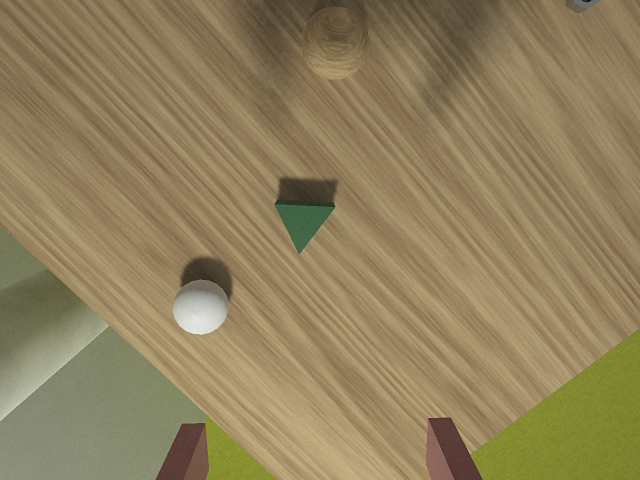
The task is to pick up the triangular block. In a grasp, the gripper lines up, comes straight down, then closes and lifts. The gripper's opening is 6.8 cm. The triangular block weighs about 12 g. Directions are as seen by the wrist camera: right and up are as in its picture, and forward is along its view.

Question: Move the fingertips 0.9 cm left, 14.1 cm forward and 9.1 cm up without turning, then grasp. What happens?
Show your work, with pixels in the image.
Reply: Open fingertips: [252, 197] and [357, 195]
Their height above the table: 0.6 cm
Way in: clear.
The fingers overlap it by 1.7 cm from their tips.
Width at the pads: 3.6 cm
Once gripped, the pads press on it head-on.
Weight: about 12 g
Center of mass: [303, 219], 1.0 cm horizontally from the middle of where it's gripped
The pads can hold that.
Answer: It's held firmly, and lifts cleanly.

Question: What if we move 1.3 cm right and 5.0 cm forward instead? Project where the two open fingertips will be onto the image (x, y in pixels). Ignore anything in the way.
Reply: [268, 388] and [426, 384]

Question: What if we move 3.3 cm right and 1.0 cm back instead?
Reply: [313, 460] and [548, 455]

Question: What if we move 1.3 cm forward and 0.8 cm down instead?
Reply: [217, 448] and [416, 444]

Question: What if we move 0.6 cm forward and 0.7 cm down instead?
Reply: [212, 458] and [421, 453]

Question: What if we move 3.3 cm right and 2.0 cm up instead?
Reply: [314, 379] and [532, 375]

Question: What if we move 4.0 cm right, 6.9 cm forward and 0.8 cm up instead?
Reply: [331, 357] and [473, 354]
